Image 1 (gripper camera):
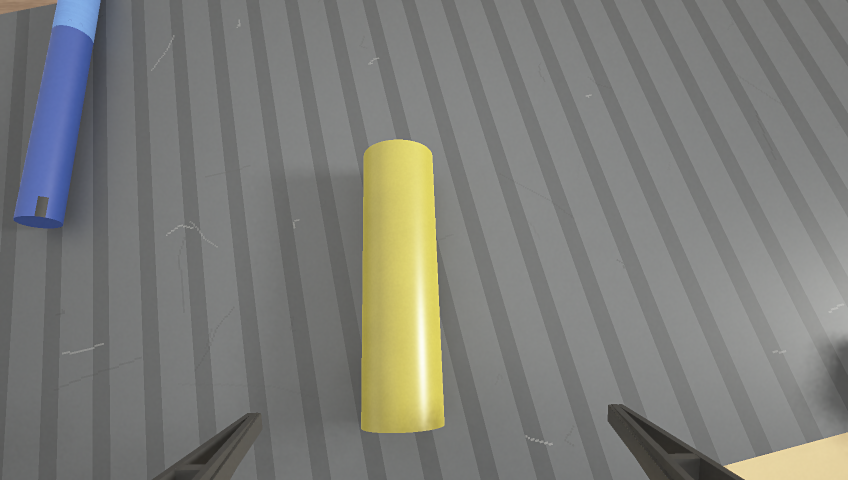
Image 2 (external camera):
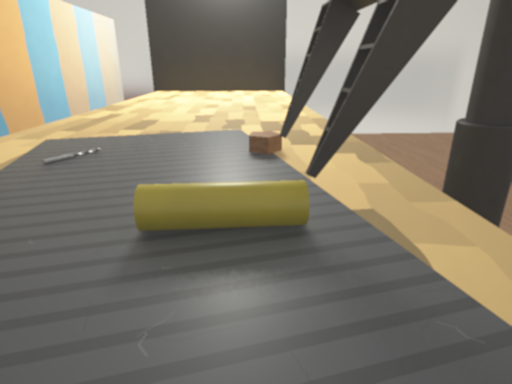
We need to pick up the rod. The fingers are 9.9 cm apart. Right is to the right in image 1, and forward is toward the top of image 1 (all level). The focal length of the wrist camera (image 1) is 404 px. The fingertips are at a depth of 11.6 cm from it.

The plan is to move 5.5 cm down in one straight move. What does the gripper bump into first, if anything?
The table

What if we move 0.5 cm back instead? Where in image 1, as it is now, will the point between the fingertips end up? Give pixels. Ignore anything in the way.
[435, 435]

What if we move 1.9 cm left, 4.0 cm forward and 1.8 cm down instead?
[380, 288]

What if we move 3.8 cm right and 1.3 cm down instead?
[555, 411]

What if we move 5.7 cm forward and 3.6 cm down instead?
[432, 256]

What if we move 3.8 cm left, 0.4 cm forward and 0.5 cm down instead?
[309, 400]

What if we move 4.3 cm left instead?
[285, 416]
